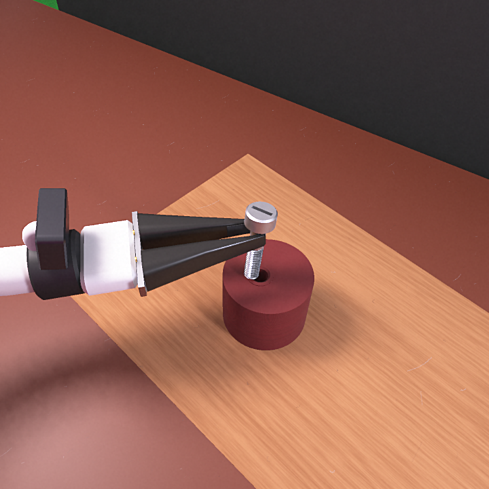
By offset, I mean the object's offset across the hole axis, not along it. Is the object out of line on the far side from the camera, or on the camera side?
On the camera side, 2.8 mm.
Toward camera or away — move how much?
2.8 mm away from the camera.
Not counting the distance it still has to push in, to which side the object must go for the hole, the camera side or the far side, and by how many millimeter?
To the far side, 2.8 mm.
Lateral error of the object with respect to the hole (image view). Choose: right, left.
Left
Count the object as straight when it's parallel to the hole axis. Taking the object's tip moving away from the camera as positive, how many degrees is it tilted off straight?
-7°
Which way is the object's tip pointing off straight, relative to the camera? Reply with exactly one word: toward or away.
toward
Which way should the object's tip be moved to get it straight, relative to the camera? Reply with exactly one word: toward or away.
away
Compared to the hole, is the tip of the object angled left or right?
Left.
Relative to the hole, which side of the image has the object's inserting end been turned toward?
Left
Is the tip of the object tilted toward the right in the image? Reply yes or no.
no
